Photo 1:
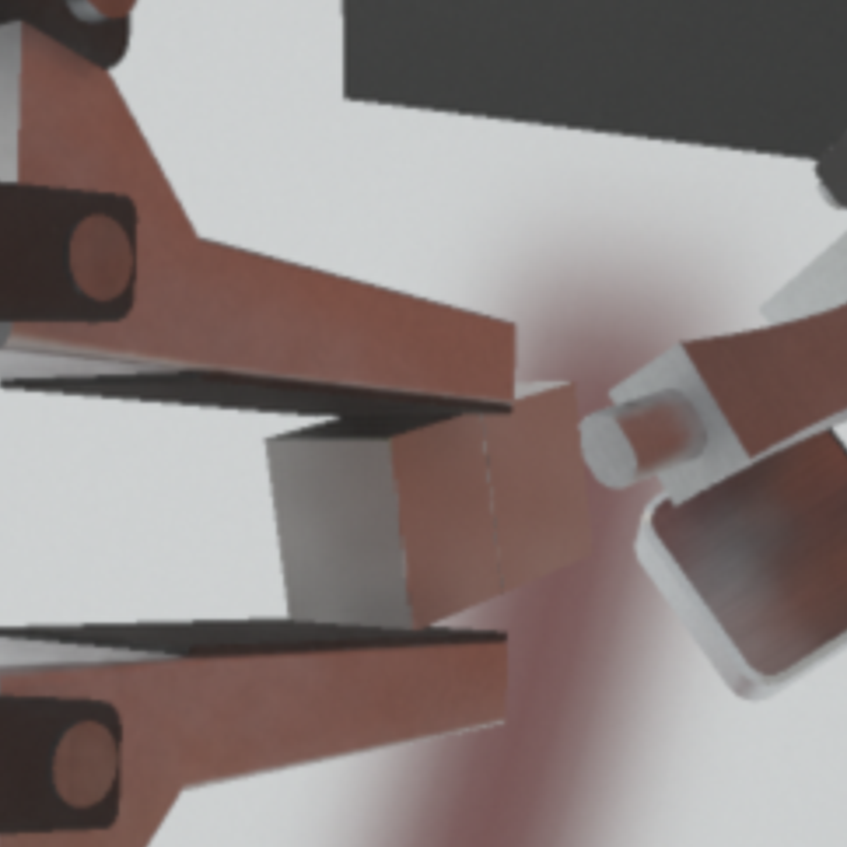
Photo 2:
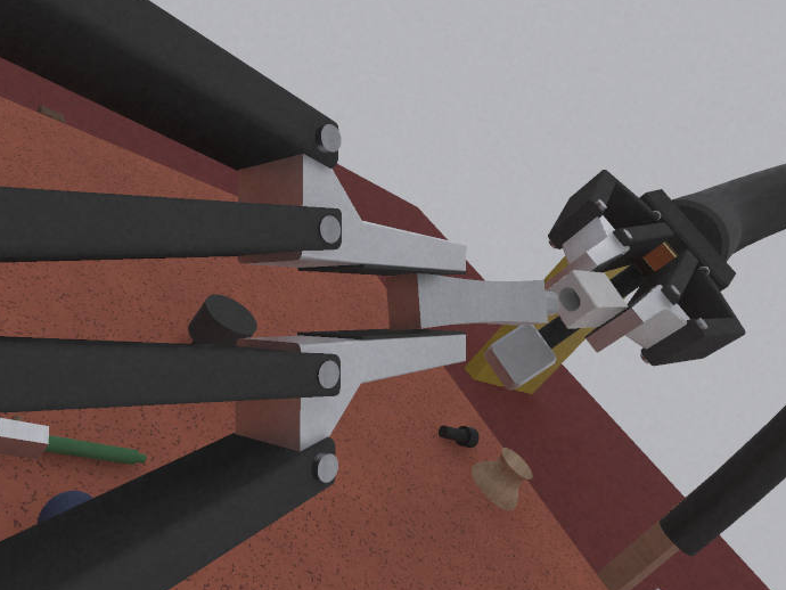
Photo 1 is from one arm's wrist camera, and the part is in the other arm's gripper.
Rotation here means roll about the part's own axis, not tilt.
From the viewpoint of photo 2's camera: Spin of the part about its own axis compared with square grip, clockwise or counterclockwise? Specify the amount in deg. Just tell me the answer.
6 degrees counterclockwise
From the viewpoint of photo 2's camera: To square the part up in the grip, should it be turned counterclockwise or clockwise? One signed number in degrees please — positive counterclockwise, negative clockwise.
-6
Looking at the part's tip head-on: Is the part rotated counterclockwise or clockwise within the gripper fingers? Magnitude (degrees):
6 degrees clockwise
